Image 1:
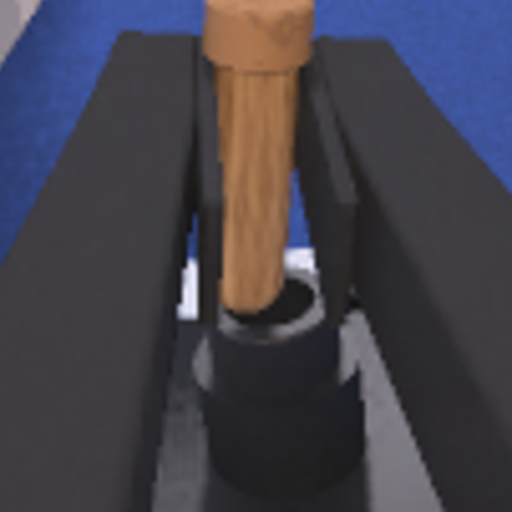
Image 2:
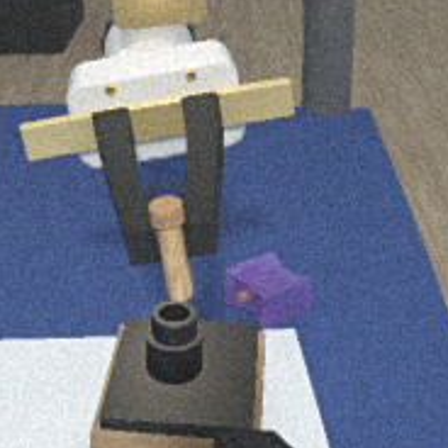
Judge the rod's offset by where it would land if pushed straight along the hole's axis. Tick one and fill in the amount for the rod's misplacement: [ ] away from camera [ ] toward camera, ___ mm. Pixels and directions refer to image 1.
Toward camera, 3 mm
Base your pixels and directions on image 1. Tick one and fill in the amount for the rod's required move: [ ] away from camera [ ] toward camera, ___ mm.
Away from camera, 3 mm
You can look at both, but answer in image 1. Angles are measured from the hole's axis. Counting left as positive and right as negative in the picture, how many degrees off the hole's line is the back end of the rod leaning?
-9°
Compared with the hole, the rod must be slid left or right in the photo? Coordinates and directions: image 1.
Right
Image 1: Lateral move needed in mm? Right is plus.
3 mm
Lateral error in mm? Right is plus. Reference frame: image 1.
-3 mm
